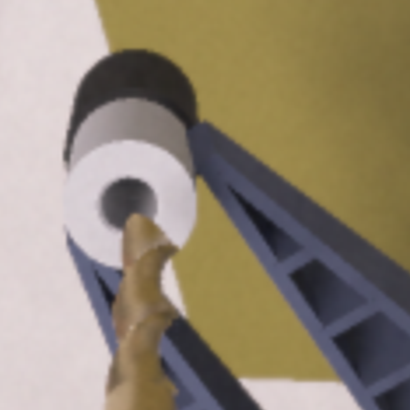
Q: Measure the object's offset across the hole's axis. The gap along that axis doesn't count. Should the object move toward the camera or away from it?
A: away
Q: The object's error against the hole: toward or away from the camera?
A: Toward
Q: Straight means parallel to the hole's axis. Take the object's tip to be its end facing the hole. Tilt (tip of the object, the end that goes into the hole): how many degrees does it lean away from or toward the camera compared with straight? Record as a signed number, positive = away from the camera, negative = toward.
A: -2°
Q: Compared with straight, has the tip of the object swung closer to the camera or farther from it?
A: closer
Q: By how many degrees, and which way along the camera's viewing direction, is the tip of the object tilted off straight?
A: 2° toward the camera
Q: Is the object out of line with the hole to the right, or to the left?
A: right
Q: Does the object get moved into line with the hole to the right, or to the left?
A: left
